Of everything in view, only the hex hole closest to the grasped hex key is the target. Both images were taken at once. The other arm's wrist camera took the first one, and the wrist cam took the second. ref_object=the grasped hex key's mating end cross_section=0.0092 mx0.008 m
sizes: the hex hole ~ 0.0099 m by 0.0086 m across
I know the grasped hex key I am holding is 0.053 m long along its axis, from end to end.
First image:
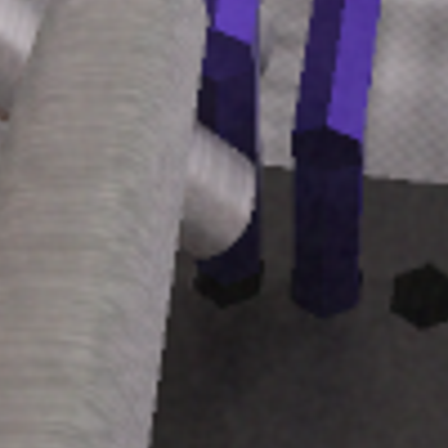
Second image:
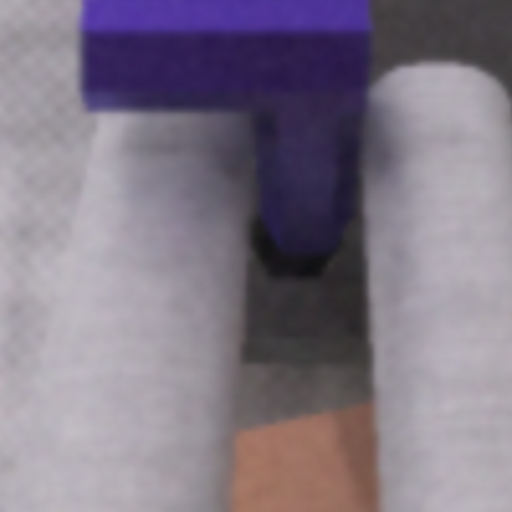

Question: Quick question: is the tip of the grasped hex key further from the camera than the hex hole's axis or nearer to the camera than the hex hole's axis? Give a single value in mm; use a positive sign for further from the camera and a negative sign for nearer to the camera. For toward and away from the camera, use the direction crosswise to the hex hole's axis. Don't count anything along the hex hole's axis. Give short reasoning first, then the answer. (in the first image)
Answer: The first image: leading end at (229, 256), hex hole at (227, 274)
The second image: leading end at (307, 216), hex hole at (296, 236)
Let g be the gap along the axis, d the offset away from the first image's camera, and s the offset to the right in the first image
s ≈ 0.3 mm
In the first image it looks 2.2 mm out along the axis: 0.52 g + 0.85 d = 2.2
In the second image it looks 1.1 mm across the axis (right is positive): -0.99 d - 0.12 s = 1.1
Solving: g = 6.1 mm, d = -1.1 mm
Answer: -1.1
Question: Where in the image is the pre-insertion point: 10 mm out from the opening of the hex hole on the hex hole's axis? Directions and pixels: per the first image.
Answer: (226, 232)
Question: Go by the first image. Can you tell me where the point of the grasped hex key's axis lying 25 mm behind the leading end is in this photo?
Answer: (224, 142)
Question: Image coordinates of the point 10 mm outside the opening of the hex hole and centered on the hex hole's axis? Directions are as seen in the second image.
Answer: (295, 210)
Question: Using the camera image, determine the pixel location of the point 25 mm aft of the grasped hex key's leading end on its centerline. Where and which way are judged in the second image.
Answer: (307, 141)
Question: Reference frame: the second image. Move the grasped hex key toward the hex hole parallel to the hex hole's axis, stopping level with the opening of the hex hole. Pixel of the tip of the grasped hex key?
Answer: (307, 232)
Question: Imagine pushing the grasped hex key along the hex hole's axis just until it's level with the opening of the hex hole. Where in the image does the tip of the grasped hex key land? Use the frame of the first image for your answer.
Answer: (230, 282)
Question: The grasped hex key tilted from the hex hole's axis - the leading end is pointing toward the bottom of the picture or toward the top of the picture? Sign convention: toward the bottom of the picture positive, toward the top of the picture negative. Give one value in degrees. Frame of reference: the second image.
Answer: 0
